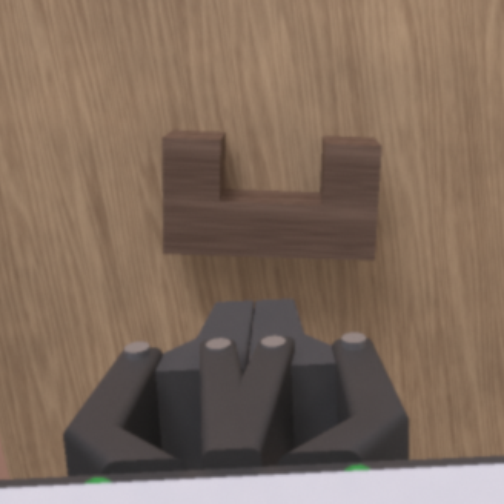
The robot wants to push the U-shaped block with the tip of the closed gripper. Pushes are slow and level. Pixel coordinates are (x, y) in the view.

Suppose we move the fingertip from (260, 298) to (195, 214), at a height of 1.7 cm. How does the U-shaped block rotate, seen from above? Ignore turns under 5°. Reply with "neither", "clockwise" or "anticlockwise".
clockwise

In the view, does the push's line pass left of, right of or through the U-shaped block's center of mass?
Left of it

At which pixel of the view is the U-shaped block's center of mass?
(271, 202)

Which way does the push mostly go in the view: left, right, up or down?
up
